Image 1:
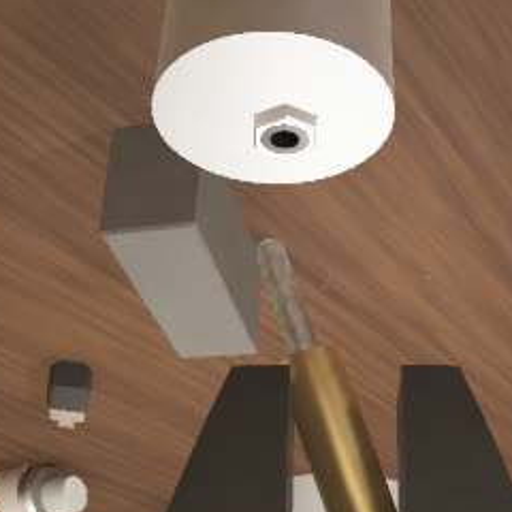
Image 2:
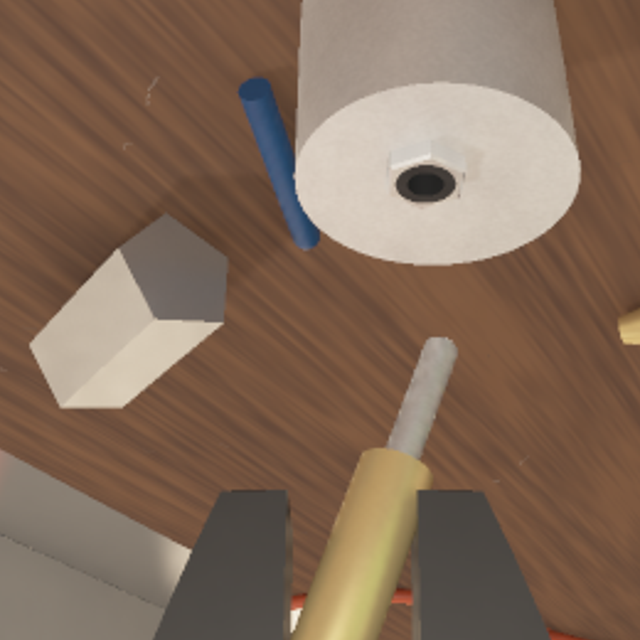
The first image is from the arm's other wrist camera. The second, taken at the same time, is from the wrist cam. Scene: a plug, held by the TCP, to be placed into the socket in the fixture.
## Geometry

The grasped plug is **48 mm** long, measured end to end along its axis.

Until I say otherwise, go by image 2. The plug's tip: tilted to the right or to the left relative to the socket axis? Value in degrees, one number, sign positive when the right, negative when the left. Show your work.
Tip at [443, 344]
30 mm back along its center line: [361, 564]
If it were straight, that would be at [452, 585]
The difference has a component of 89.3 px to the left
At about 9.45 px/mm, that's 89.3 / 9.45 = 9.4 mm
Its tail end leans asin(9.4 / 30) = 18° that way, so its tip points to the right
Answer: 18
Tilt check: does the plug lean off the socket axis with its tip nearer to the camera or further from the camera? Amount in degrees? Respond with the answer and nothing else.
Further, 5 deg
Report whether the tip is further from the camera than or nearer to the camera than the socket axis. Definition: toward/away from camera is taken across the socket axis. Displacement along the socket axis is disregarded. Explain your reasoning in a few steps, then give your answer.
Image 2: tip at [443, 344], socket at [425, 184]
Image 1: tip at [267, 244], socket at [284, 139]
Let g be the gap along the axis, d the offset away from image 2's camera, and s the offset to the right in image 2
s ≈ 1.2 mm
In image 2 it looks 18.8 mm out along the axis: 0.77 g + 0.64 d = 18.8
In image 1 it looks 14.5 mm out along the axis: 0.79 g - 0.6 d + 0.1 s = 14.5
Solving: g = 21.2 mm, d = 3.9 mm
Answer: Further
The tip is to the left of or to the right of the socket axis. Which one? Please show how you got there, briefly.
Tip at [443, 344], socket at [425, 184]
Gap along the axis ≈ 21.2 mm
Pushed straight in, it lands at [436, 204]
Its miss has a component of 9.5 px to the right
Scale that way ≈ 7.98 px/mm
Offset = 9.5 / 7.98 = 1.2 mm
Answer: Right
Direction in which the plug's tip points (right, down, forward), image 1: [-0.32, -0.91, 0.28]
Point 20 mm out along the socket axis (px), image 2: [431, 317]
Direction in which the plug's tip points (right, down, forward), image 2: [0.32, -0.86, 0.39]
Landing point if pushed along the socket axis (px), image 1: [273, 123]
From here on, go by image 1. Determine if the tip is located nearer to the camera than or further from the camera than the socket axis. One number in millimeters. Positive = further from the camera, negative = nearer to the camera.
-3.8
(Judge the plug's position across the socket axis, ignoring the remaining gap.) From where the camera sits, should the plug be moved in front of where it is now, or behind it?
behind
